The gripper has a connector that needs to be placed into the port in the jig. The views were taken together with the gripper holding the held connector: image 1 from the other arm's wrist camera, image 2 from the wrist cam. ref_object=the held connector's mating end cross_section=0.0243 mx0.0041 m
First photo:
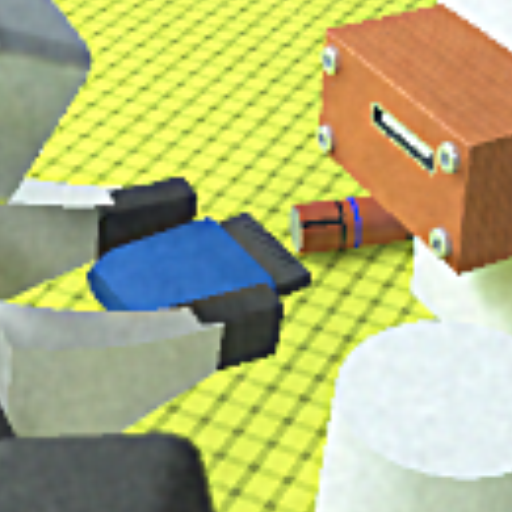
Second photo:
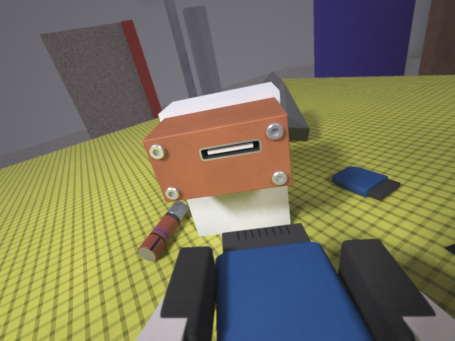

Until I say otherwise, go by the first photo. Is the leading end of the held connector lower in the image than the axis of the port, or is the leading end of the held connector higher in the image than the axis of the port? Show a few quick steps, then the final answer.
Tip at (278, 248), port at (402, 137)
Gap along the axis ≈ 35.8 mm
Pushed straight in, it lands at (418, 206)
Its miss has a component of 71.0 px toward the bottom of the picture
Scale that way ≈ 4.51 px/mm
Offset = 71.0 / 4.51 = 15.7 mm
Final answer: Lower
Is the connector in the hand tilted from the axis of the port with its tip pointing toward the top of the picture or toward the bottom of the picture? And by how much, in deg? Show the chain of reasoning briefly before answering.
Tip at (278, 248)
30 mm back along its center line: (154, 294)
If it were straight, that would be at (147, 287)
The difference has a component of 8.8 px toward the bottom of the picture
At about 5.07 px/mm, that's 8.8 / 5.07 = 1.7 mm
Its tail end leans asin(1.7 / 30) = 3° that way, so its tip points toward the top of the picture
Final answer: 3 degrees up
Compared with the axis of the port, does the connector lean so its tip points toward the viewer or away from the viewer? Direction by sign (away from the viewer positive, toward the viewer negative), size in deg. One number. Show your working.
If it were straight, the connector would be seen about 65° from end-on
It's seen about 61° from end-on
Its tail end leans 65 - 61 = 4° toward the viewer, so its tip points away from the viewer
Final answer: 4
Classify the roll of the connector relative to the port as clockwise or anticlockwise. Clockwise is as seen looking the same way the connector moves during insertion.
Clockwise
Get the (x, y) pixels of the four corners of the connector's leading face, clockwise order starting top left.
(247, 209), (312, 272), (310, 288), (246, 225)
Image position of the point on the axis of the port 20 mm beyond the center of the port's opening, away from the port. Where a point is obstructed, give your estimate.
(326, 157)
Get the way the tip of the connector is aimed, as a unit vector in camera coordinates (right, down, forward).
[0.78, -0.18, 0.59]
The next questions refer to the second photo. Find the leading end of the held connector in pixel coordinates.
(261, 232)
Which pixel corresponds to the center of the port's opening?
(230, 150)
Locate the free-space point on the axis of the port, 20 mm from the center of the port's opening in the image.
(228, 173)
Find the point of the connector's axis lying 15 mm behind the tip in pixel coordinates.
(273, 274)
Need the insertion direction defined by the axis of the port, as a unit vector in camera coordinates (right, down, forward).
[0.06, -0.48, 0.88]
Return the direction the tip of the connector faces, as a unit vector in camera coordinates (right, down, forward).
[-0.04, -0.46, 0.89]
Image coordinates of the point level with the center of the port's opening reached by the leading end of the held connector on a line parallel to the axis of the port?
(254, 174)
